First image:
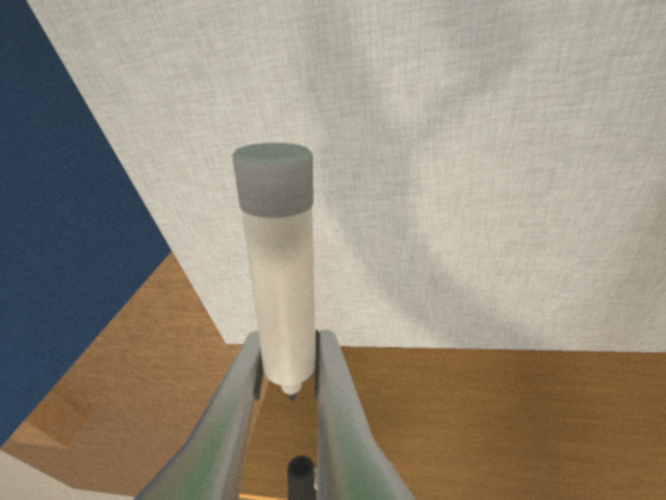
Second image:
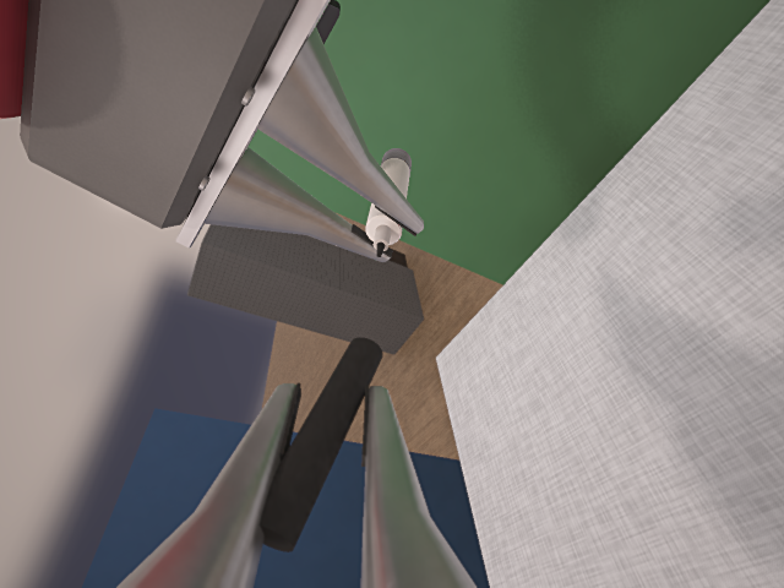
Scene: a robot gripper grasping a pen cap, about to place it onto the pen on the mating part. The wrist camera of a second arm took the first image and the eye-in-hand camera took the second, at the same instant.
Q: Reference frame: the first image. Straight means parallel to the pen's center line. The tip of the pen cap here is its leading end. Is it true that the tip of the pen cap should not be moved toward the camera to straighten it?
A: No
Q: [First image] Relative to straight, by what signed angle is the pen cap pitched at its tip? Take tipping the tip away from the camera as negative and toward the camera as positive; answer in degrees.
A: -14°
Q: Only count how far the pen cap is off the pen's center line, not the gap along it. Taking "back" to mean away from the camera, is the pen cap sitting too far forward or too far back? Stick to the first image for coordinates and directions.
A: too far back
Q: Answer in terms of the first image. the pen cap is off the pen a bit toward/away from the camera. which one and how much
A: away, 1.1 mm
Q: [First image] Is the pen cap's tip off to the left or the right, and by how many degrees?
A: The right, 3°
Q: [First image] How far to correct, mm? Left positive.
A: 1.1 mm
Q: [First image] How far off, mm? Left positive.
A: -1.1 mm
